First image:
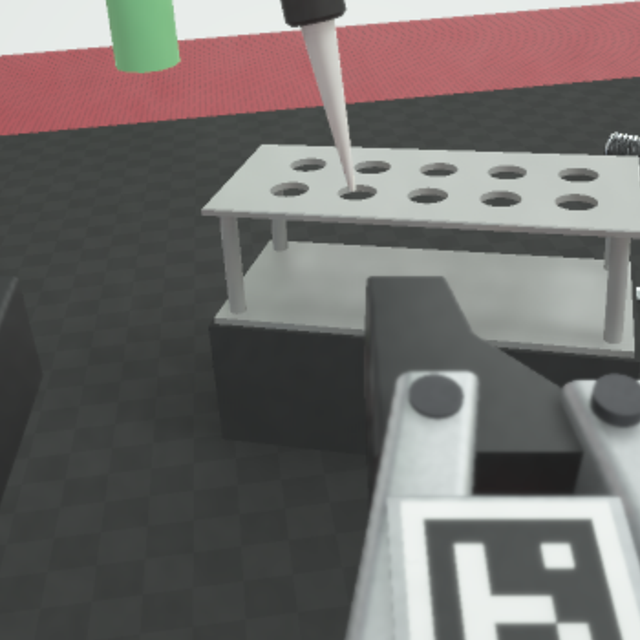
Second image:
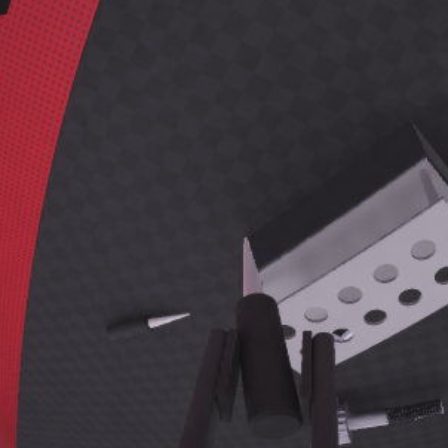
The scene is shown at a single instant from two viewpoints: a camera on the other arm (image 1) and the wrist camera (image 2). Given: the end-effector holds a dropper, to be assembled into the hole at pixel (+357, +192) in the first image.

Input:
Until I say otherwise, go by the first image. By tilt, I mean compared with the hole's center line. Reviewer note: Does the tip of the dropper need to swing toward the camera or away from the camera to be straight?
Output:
The tip needs to swing 8.2° away from the camera.
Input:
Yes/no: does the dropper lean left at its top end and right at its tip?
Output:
yes
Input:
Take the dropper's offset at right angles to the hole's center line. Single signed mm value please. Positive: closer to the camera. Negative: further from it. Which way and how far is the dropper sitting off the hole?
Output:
68.8
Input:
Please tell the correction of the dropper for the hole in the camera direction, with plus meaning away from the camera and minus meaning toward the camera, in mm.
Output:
+68.8 mm
